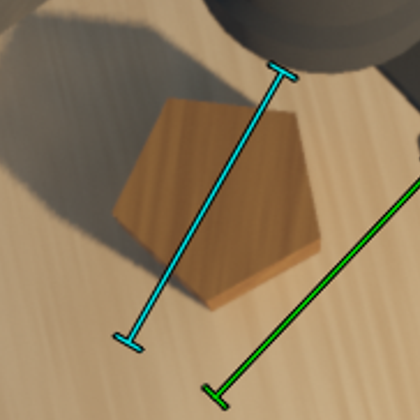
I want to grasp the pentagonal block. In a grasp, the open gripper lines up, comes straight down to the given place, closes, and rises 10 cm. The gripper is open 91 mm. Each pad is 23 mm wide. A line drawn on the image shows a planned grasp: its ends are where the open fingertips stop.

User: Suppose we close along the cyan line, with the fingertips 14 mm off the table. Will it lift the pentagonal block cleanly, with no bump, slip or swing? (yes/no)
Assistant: yes
